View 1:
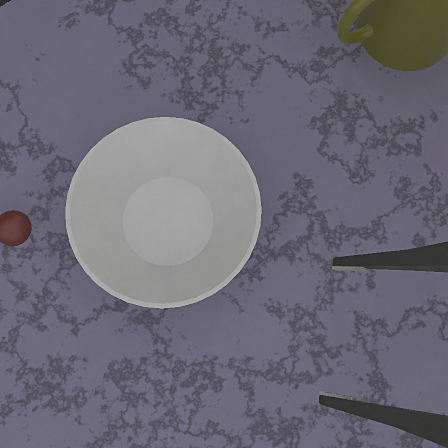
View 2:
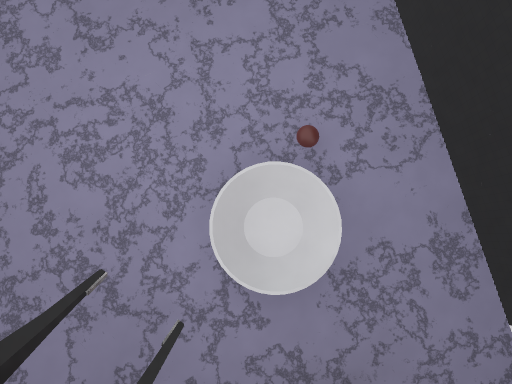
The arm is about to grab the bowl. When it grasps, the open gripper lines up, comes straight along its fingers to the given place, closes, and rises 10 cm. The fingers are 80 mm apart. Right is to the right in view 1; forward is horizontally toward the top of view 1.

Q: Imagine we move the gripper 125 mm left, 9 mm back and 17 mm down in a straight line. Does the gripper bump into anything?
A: No
